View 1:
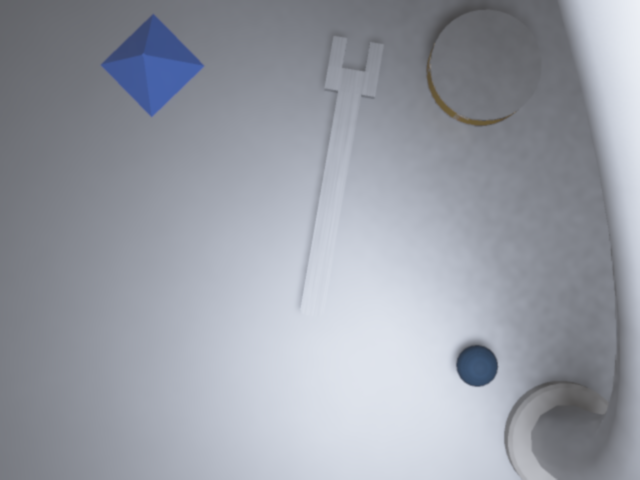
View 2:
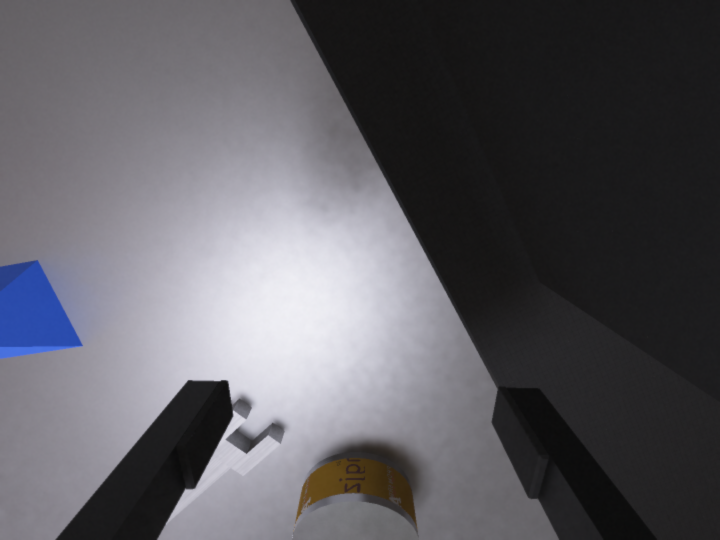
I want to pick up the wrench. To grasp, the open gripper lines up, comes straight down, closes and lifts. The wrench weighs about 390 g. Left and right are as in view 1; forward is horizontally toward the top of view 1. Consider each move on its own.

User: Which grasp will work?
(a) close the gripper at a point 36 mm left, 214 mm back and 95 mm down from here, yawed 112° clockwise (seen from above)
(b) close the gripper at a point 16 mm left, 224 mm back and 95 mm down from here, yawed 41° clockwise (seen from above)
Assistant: (b)

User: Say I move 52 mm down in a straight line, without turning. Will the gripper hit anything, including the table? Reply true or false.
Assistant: false

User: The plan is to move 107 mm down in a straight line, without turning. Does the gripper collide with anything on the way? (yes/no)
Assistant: yes

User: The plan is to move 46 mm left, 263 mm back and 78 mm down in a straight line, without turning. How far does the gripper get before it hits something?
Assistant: All the way

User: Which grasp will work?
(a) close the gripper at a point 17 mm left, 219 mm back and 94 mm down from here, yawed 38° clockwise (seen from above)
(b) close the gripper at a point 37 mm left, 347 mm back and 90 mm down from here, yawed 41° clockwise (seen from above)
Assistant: (a)

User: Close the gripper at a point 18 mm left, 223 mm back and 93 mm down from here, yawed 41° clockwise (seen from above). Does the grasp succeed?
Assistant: Yes

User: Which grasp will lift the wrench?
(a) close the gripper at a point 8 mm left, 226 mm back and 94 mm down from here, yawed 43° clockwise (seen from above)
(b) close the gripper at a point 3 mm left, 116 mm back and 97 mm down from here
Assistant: (a)

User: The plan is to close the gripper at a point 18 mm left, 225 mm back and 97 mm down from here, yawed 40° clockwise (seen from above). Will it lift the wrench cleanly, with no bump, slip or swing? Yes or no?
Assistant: Yes

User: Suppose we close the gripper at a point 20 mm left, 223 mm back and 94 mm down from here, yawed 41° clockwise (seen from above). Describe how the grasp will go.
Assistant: It's held firmly, and lifts cleanly.
